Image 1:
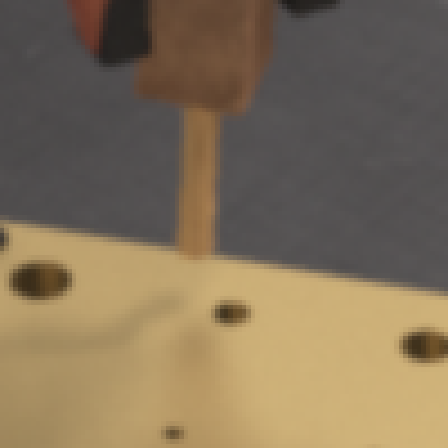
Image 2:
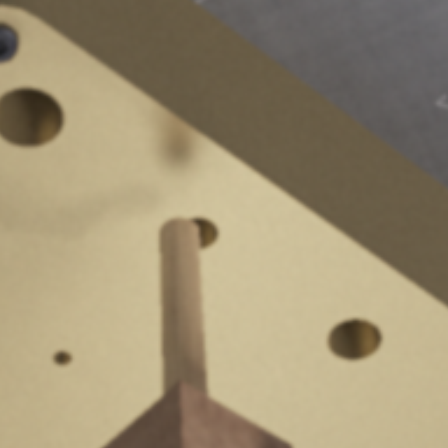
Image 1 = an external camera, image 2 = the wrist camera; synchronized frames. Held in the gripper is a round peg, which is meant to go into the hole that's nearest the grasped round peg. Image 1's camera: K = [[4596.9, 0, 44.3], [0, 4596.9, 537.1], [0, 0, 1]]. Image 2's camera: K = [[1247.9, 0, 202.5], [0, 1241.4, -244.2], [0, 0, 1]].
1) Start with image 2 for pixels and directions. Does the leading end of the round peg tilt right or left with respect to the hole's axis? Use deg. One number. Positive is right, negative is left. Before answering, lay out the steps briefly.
Leading end at (178, 228)
20 mm back along its center line: (184, 364)
If it were straight, that would be at (178, 358)
The difference has a component of 6.1 px right
At about 9.13 px/mm, that's 6.1 / 9.13 = 0.7 mm
Its rear end leans asin(0.7 / 20) = 2° that way, so its leading end points left
Answer: -2
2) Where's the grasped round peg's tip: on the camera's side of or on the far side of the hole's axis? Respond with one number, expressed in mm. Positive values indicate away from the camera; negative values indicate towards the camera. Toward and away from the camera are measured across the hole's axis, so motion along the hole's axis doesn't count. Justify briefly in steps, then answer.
Image 2: leading end at (178, 228), hole at (198, 233)
Image 1: leading end at (194, 252), hole at (231, 313)
Let g be the gap along the axis, d the offset away from image 2's camera, and s the offset to the right in image 2
s ≈ -2.5 mm
In image 2 it looks -0.6 mm out along the axis: 0.67 g + 0.74 d + 0.01 s = -0.6
In image 1 it looks 8.6 mm out along the axis: 0.8 g - 0.54 d + 0.25 s = 8.6
Solving: g = 6.8 mm, d = -7.0 mm
Answer: -7.0
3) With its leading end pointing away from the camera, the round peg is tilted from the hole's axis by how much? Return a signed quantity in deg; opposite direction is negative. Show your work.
Leading end at (178, 228)
20 mm back along its center line: (184, 364)
If it were straight, that would be at (178, 358)
The difference has a component of 6.5 px away from the camera
At about 6.89 px/mm, that's 6.5 / 6.89 = 0.9 mm
Its rear end leans asin(0.9 / 20) = 3° that way, so its leading end points towards the camera
Answer: -3
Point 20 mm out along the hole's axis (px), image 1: (231, 197)
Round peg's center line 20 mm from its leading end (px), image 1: (200, 138)
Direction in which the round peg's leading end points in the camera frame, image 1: [-0.02, 0.75, 0.66]
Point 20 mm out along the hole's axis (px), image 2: (200, 356)
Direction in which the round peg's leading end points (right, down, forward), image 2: [-0.05, -0.40, 0.91]
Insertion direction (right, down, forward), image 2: [-0.02, -0.36, 0.93]
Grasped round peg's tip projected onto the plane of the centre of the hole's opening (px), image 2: (178, 191)
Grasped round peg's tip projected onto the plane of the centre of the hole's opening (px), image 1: (194, 291)
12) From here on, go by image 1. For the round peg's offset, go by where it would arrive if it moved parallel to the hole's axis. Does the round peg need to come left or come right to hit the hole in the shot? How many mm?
Right, 5.2 mm
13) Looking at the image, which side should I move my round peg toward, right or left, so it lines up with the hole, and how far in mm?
Right, 5.2 mm
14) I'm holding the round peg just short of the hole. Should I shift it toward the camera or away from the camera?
I should shift it toward the camera.
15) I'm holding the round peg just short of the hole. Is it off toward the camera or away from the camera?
It's off away from the camera.
